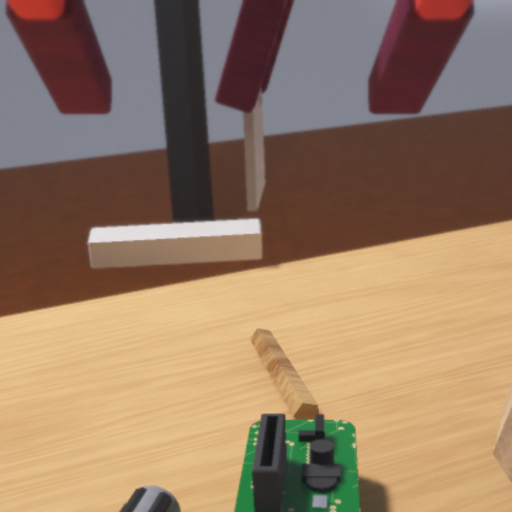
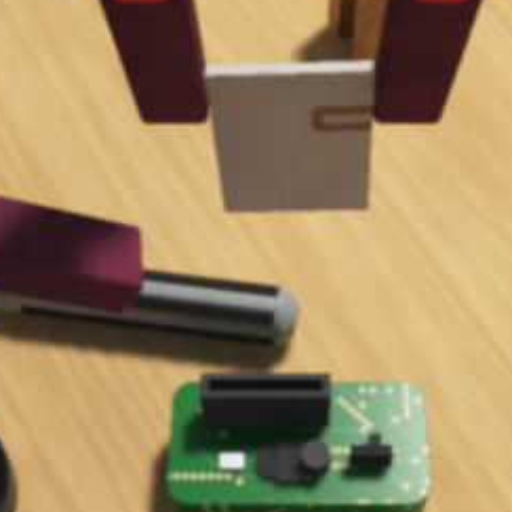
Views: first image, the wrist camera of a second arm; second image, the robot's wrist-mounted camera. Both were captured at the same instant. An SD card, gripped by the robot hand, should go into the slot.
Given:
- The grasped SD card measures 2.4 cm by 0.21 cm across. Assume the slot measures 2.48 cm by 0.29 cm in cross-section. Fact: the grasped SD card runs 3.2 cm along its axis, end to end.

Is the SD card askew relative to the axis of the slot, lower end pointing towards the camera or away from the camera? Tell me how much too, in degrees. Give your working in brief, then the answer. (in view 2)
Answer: If it were straight, the SD card would be seen about 38° from end-on
It's seen about 38° from end-on
Its back end leans 38 - 38 = 0°
So: 0°
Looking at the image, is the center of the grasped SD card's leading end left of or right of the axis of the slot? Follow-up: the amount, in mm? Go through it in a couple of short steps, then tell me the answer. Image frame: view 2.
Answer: Lower end at (296,207), slot at (265,384)
Gap along the axis ≈ 60.4 mm
Pushed straight in, it lands at (295,381)
Its miss has a component of 29.6 px right
Scale that way ≈ 4.62 px/mm
Offset = 29.6 / 4.62 = 6.4 mm
So: Right, 6.4 mm
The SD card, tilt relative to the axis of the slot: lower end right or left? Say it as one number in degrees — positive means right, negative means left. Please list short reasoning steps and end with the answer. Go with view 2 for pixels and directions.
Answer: Lower end at (296,207)
30 mm back along its center line: (289,78)
If it were straight, that would be at (297,76)
The difference has a component of 7.5 px left
At about 7.01 px/mm, that's 7.5 / 7.01 = 1.1 mm
Its back end leans asin(1.1 / 30) = 2° that way, so its lower end points right
So: 2
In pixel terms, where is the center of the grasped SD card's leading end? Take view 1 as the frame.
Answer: (256,196)
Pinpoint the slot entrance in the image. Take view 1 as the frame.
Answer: (269,440)
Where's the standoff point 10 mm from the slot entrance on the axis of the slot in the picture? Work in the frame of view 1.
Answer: (267,404)
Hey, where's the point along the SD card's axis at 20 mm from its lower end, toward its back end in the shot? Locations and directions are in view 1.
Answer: (253,109)
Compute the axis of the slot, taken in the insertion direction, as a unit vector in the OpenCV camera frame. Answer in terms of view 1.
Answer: [0.06, 0.94, 0.34]
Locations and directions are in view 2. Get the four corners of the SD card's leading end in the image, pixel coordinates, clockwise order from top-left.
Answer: (225,203), (368,200), (368,210), (224,213)
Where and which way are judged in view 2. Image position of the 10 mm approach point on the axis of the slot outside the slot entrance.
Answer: (264,361)
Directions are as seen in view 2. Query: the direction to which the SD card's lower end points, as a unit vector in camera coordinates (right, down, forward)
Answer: [0.04, 0.49, 0.87]
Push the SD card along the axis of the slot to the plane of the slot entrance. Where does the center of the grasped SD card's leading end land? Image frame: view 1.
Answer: (268,427)
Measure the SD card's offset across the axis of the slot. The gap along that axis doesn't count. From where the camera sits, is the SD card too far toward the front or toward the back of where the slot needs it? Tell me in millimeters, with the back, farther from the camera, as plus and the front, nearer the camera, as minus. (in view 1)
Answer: +6.4 mm
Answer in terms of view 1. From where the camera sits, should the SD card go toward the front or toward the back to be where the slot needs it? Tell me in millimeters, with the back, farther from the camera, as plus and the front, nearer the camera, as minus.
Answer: -6.4 mm
